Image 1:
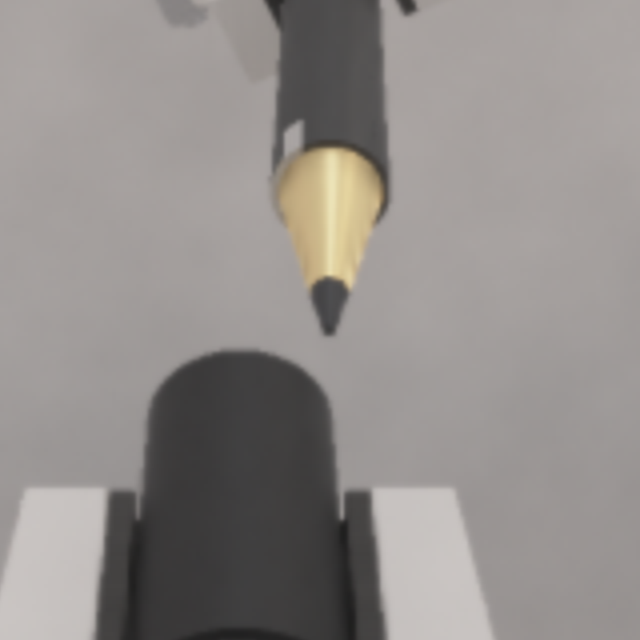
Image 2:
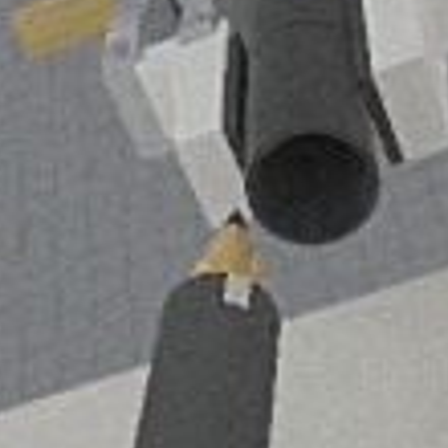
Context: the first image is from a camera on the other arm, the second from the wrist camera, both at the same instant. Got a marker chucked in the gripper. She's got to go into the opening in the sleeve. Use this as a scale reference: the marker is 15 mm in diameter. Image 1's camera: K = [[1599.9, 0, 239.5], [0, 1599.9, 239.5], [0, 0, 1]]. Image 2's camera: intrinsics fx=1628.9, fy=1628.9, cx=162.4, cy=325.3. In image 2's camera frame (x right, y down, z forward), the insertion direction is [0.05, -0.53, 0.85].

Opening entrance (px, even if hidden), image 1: (240, 425)
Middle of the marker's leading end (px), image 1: (328, 330)
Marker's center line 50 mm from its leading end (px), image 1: (330, 113)
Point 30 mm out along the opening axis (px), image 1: (240, 270)
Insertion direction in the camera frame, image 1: [0.00, 0.53, -0.85]
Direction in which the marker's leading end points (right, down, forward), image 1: [-0.05, 0.54, -0.84]
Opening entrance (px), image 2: (312, 186)
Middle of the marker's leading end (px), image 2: (236, 214)
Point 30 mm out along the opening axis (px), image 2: (318, 291)
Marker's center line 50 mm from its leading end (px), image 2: (206, 419)
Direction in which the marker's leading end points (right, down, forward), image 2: [0.11, -0.53, 0.84]
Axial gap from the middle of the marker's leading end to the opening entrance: 10 mm
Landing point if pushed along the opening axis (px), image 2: (238, 180)
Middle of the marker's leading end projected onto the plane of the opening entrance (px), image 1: (333, 388)

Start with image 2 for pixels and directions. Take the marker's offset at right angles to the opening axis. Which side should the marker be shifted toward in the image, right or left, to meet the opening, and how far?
Right, 11 mm

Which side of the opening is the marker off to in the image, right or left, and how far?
Left, 11 mm

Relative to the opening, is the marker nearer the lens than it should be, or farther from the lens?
Nearer

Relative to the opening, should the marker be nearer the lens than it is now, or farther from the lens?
Farther

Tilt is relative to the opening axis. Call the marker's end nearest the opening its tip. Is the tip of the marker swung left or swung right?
It's swung right.

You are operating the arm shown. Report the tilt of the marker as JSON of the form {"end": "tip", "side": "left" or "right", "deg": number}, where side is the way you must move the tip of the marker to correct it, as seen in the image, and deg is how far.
{"end": "tip", "side": "left", "deg": 3}

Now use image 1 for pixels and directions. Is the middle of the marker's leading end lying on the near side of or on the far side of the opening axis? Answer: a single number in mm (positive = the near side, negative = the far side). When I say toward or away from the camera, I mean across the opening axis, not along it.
4

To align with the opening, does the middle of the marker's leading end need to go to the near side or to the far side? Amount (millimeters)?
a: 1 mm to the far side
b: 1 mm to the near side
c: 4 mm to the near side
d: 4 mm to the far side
d
